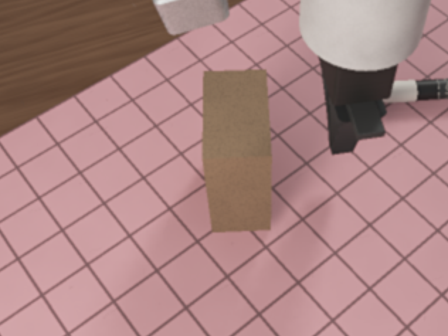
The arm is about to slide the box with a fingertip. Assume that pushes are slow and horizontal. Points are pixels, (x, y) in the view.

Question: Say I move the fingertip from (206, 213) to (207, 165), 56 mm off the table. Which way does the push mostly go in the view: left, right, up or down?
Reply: up

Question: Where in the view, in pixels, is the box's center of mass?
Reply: (238, 153)

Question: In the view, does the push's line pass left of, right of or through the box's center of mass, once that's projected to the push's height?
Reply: Left of it

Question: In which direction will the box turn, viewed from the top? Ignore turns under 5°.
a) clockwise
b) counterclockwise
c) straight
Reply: a
